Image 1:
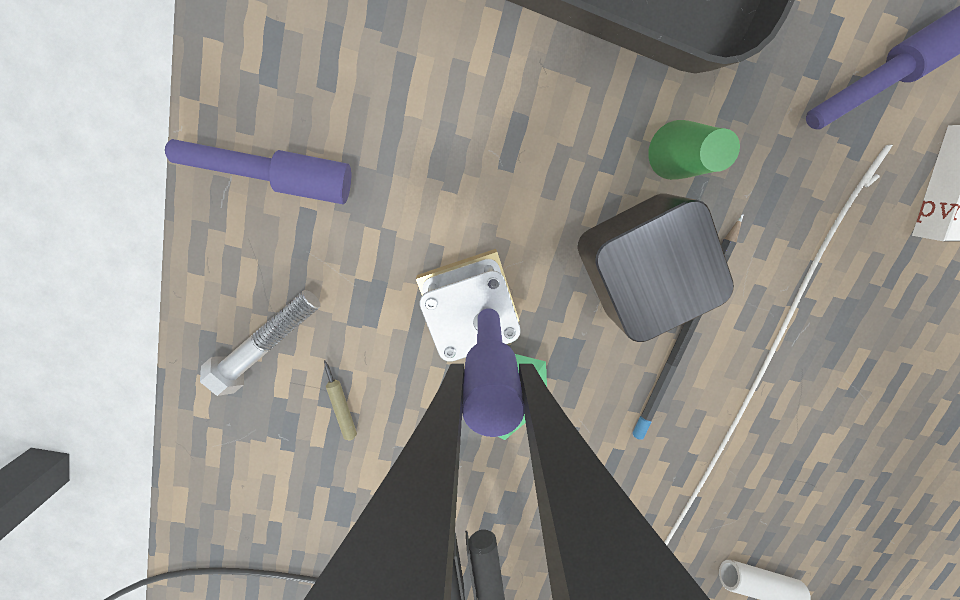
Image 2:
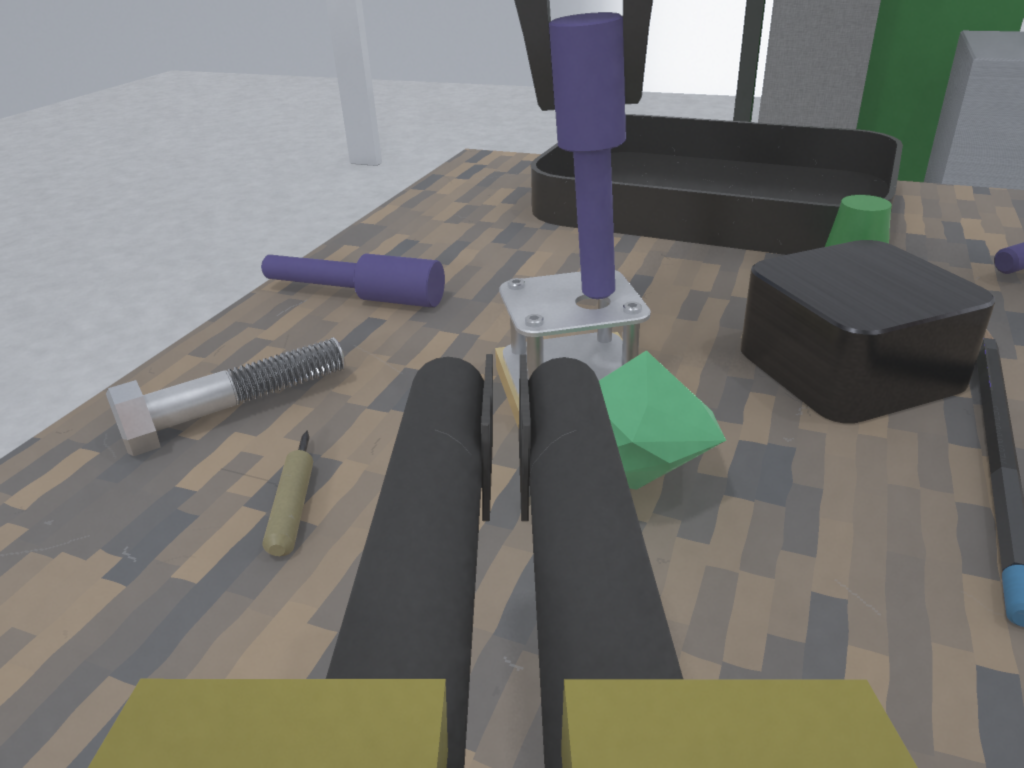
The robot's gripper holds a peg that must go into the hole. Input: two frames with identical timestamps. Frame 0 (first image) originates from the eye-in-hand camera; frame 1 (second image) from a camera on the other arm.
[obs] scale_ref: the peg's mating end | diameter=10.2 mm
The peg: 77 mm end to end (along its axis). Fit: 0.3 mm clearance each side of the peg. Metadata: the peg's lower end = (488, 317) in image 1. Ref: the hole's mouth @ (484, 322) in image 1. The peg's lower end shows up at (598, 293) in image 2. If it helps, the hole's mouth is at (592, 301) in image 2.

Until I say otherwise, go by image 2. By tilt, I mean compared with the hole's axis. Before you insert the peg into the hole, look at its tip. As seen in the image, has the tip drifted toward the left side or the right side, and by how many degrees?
The right side, 4 degrees
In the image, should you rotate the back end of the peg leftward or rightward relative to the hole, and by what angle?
Rightward, 4°
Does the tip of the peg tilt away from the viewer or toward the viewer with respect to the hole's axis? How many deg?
0°
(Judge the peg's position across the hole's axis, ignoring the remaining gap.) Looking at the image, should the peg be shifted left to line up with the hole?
Yes
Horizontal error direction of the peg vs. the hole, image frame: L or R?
R
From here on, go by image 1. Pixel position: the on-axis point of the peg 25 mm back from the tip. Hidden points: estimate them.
(489, 339)
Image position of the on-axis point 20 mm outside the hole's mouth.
(488, 339)
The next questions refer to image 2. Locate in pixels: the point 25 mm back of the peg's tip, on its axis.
(595, 215)
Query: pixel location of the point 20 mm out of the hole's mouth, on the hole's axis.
(593, 239)
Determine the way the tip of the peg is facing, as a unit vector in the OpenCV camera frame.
[0.10, 0.85, 0.52]
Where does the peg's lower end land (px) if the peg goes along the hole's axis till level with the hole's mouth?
(598, 297)
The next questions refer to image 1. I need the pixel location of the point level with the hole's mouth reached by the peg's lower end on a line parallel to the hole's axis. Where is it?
(488, 316)
